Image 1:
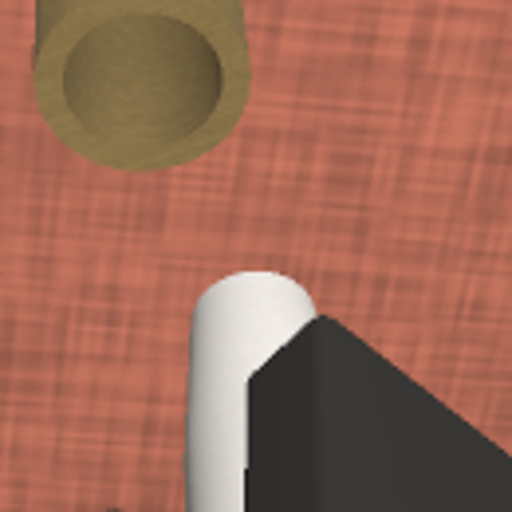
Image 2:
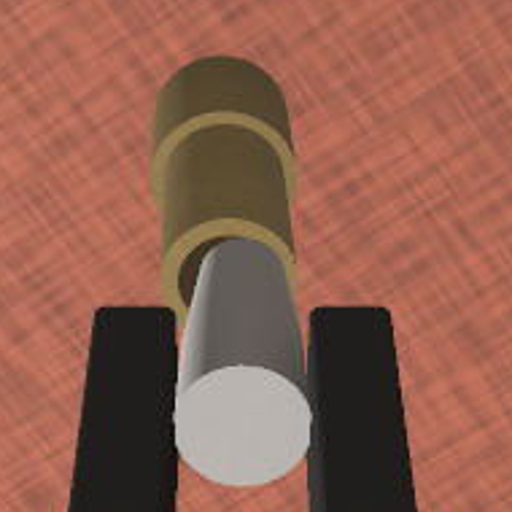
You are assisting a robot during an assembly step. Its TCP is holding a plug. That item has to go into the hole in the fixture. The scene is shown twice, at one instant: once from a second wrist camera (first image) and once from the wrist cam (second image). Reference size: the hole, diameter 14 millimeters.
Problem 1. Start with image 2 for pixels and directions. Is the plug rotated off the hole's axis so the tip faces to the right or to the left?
Right

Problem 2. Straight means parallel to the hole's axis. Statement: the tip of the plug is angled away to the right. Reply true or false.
true

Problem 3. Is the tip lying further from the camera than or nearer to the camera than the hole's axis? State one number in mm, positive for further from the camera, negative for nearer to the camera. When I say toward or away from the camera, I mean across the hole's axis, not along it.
-12.0

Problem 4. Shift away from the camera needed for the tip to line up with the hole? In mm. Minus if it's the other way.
12.0
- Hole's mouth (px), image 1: (142, 81)
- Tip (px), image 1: (253, 322)
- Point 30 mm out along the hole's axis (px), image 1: (154, 289)
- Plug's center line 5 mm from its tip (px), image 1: (258, 359)
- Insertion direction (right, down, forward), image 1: [-0.07, -0.59, 0.80]
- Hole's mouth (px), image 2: (228, 281)
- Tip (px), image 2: (242, 276)
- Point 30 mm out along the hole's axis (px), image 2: (234, 391)
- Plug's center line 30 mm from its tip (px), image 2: (242, 402)
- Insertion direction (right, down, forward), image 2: [-0.03, -0.39, 0.92]
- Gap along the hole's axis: 23.3 mm
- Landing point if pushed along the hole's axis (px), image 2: (237, 200)
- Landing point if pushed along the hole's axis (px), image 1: (236, 163)

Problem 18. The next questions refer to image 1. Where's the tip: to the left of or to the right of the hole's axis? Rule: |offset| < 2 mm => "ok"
Right

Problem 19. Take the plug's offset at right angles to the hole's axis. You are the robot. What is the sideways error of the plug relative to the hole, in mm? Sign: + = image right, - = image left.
+7.7 mm
